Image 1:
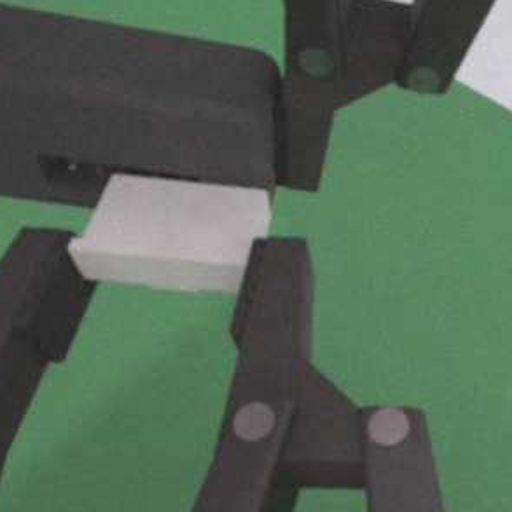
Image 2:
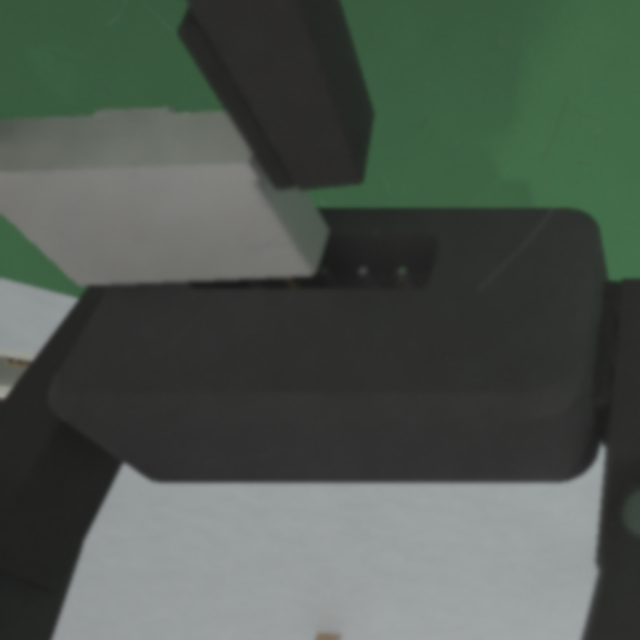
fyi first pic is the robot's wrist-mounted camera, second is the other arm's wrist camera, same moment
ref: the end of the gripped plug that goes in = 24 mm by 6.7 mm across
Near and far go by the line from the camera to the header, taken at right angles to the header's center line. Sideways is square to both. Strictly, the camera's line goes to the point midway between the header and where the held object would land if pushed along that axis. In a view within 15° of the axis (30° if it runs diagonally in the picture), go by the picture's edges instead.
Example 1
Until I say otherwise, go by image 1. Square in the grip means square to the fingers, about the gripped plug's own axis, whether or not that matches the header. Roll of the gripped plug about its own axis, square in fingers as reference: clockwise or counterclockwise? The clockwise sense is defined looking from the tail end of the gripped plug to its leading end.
clockwise

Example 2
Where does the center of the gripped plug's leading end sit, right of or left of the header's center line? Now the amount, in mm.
right, 10.3 mm

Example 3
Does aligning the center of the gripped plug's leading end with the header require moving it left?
yes

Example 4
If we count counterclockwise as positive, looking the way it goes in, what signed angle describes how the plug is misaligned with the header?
3°

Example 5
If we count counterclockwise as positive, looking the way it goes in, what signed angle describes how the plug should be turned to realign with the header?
-3°
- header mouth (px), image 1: (124, 182)
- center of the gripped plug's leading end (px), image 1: (194, 195)
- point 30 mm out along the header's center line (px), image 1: (49, 344)
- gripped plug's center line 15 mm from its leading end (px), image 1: (168, 269)
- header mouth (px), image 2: (317, 261)
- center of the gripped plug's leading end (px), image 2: (207, 257)
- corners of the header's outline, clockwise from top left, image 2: (214, 235), (442, 235), (427, 289), (186, 289)
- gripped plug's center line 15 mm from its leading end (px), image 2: (118, 146)
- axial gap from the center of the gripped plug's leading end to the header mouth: 0.8 mm
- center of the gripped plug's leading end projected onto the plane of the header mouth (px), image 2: (211, 262)
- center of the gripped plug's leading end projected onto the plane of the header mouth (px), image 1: (195, 191)

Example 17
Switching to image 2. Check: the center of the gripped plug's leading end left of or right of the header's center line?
left
